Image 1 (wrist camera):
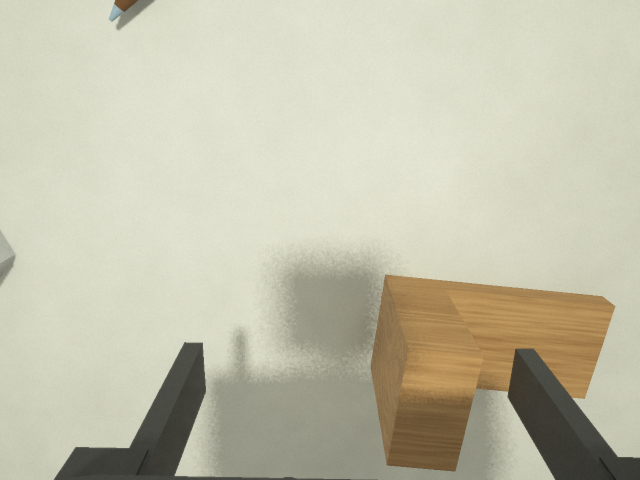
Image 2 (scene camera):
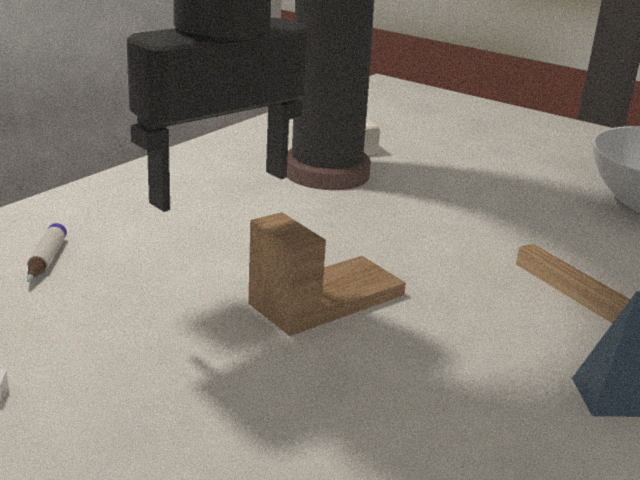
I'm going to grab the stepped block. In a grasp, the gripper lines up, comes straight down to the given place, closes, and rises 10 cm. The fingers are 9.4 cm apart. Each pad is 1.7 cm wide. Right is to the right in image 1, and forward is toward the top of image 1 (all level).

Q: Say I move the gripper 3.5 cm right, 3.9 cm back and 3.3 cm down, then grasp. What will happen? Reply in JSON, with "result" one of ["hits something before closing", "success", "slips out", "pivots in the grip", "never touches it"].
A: {"result": "success"}

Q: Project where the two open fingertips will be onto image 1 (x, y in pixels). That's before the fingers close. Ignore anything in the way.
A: (318, 402) and (554, 407)

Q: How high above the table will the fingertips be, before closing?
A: 6.1 cm

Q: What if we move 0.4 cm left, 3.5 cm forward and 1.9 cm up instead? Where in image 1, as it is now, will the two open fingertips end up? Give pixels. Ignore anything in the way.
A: (160, 286) and (539, 293)

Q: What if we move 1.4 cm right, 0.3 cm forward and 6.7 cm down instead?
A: (272, 272) and (487, 276)
